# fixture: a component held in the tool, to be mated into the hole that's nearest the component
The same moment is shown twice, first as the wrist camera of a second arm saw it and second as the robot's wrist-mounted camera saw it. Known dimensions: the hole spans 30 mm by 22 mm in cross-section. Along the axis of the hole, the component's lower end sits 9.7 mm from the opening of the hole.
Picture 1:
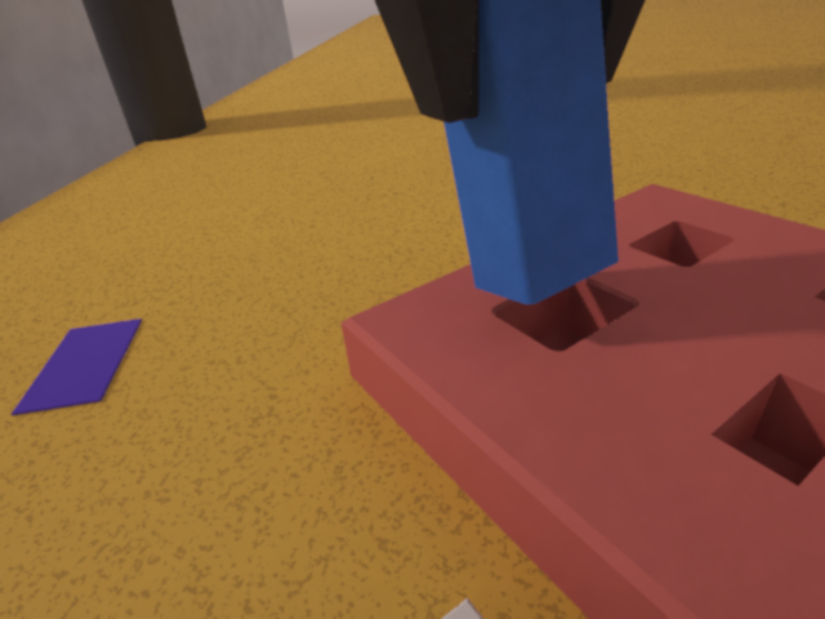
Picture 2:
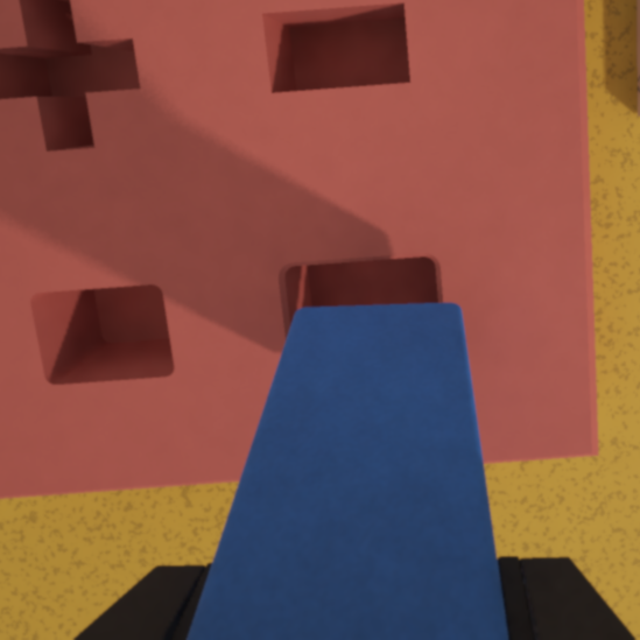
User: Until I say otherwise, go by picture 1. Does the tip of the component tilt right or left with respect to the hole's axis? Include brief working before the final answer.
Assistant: Tip at (545, 273)
50 mm back along its center line: (516, 52)
If it were straight, that would be at (563, 48)
The difference has a component of 49.2 px left
At about 5.12 px/mm, that's 49.2 / 5.12 = 9.6 mm
Its back end leans asin(9.6 / 50) = 11° that way, so its tip points right
=> right
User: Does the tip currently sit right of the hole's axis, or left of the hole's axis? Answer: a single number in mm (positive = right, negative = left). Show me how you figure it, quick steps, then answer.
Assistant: Tip at (545, 273), hole at (564, 306)
Gap along the axis ≈ 9.7 mm
Pushed straight in, it lands at (542, 306)
Its miss has a component of 22.0 px left
Scale that way ≈ 4.04 px/mm
Offset = 22.0 / 4.04 = 5.4 mm
=> -5.4
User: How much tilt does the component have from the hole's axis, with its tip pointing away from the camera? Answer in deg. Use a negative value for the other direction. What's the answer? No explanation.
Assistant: -8
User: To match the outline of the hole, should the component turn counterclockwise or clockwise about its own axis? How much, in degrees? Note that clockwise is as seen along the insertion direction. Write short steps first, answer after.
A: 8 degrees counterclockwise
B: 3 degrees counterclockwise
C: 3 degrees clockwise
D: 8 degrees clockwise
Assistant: Across its tip, its midline runs from (499, 295) to (587, 253)
Matched to the hole, that would run from (501, 296) to (584, 253)
So it's rolled about 3° clockwise
=> B
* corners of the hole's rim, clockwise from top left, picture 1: (491, 310), (569, 271), (638, 302), (558, 351)
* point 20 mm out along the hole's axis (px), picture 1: (572, 235)
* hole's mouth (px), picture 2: (363, 316)
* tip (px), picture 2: (381, 354)
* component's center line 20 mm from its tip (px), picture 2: (374, 444)
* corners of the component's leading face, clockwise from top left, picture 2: (292, 307), (462, 302), (461, 398), (305, 404)
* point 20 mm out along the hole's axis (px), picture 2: (348, 364)
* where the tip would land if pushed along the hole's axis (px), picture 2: (385, 332)
